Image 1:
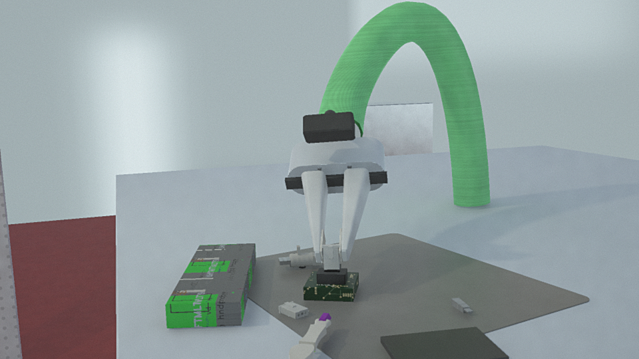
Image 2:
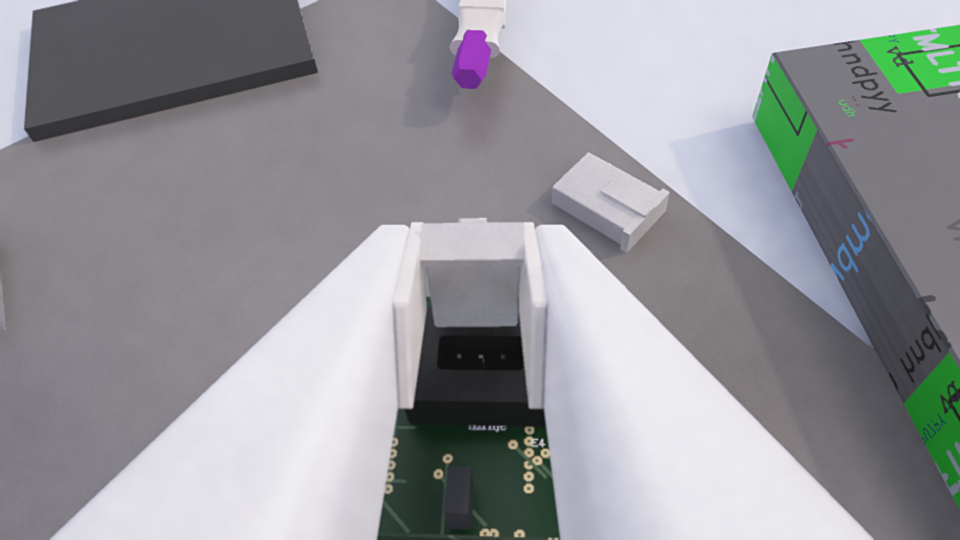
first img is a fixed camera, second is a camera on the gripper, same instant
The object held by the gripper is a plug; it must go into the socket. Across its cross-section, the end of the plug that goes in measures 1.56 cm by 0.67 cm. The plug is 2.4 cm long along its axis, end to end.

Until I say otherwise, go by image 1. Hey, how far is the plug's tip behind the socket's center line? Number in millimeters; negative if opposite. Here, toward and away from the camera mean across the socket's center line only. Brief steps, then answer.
Image 1: tip at (332, 268), socket at (332, 271)
Image 2: tip at (475, 311), socket at (480, 352)
Let g be the gap along the axis, d the offset away from image 1's camera, and s the offset to the right in image 1
s ≈ -0.1 mm
In image 1 it looks 2.3 mm out along the axis: 0.95 g + 0.31 d = 2.3
In image 2 it looks 7.8 mm out along the axis: 0.49 g - 0.87 d = 7.8
Solving: g = 4.5 mm, d = -6.4 mm
So: -6.4

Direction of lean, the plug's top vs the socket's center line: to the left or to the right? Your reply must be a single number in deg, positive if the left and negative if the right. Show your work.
Tip at (332, 268)
20 mm back along its center line: (330, 249)
If it were straight, that would be at (331, 249)
The difference has a component of 0.7 px to the left
At about 1.0 px/mm, that's 0.7 / 1.0 = 0.7 mm
Its top leans asin(0.7 / 20) = 2° that way, so its tip points to the right
So: 2

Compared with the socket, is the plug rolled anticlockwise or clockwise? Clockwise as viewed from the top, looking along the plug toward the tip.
Anticlockwise

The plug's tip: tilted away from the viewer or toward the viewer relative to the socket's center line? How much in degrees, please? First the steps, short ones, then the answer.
If it were straight, the plug would be seen about 72° from end-on
It's seen about 77° from end-on
Its top leans 77 - 72 = 5° away from the viewer, so its tip points toward the viewer
So: 5° toward

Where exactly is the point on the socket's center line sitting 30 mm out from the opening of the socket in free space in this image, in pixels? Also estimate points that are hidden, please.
(331, 242)

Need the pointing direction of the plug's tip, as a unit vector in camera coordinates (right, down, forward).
[0.06, 0.99, 0.08]

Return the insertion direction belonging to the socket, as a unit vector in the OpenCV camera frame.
[0.03, 0.99, 0.16]

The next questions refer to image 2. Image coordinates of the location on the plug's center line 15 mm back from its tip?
(473, 270)

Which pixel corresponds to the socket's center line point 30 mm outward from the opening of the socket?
(469, 259)

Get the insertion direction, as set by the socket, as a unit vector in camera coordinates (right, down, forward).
[0.06, 0.58, 0.81]

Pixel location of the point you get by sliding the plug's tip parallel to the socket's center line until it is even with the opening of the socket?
(477, 323)

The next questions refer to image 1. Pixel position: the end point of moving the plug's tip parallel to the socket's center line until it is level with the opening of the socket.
(332, 273)
